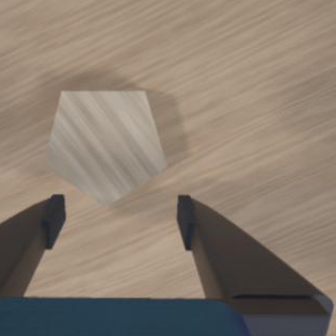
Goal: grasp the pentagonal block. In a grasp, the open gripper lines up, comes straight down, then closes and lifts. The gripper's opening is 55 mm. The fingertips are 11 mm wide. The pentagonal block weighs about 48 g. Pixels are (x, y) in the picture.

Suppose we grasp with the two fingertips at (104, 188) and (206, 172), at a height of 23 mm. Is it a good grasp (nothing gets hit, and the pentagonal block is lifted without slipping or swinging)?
No.
